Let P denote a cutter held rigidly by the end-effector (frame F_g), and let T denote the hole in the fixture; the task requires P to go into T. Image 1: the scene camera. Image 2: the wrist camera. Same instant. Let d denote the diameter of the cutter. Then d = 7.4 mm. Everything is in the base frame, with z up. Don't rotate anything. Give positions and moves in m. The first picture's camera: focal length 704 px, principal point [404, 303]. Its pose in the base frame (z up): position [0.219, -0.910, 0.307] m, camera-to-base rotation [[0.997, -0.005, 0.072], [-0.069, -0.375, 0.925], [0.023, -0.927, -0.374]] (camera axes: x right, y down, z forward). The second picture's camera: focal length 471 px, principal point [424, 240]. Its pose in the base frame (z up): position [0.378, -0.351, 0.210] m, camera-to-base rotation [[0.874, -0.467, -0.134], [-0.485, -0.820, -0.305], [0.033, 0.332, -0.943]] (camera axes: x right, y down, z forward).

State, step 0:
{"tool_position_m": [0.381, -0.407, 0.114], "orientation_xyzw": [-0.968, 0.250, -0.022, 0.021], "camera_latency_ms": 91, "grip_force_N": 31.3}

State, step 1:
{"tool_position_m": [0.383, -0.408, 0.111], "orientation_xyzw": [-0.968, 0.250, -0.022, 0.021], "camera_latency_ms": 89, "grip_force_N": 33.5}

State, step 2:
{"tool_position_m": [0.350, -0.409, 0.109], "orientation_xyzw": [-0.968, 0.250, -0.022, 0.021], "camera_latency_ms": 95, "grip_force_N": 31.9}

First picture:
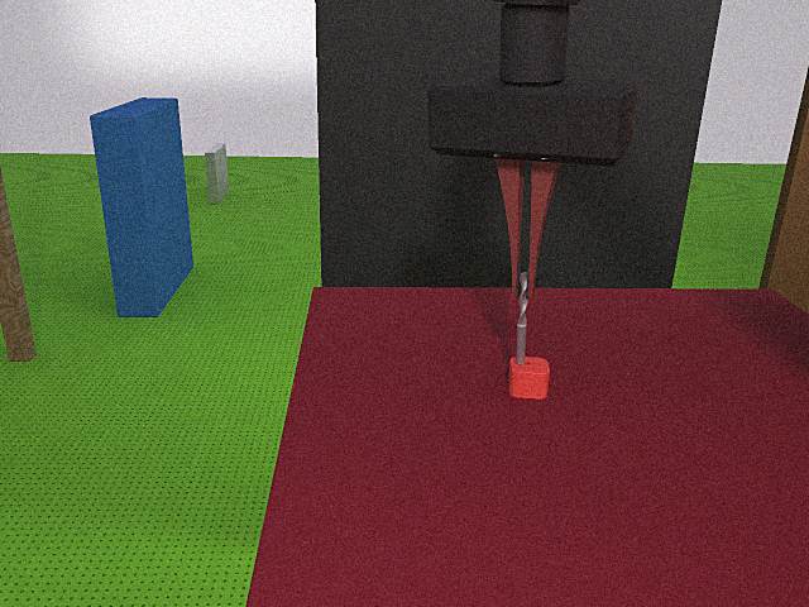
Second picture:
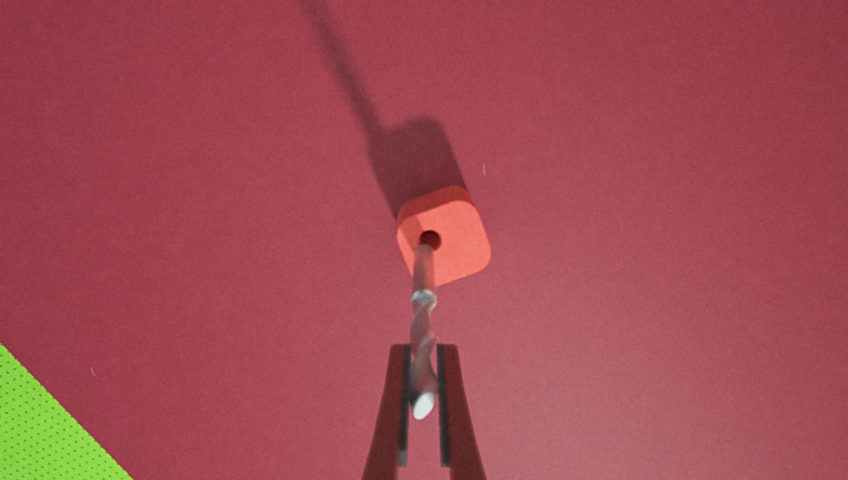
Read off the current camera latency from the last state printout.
95 ms

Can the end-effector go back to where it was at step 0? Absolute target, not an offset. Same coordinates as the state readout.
[0.381, -0.407, 0.114]

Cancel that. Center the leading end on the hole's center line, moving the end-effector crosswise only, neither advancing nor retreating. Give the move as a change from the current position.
[0.004, 0.003, 0.000]
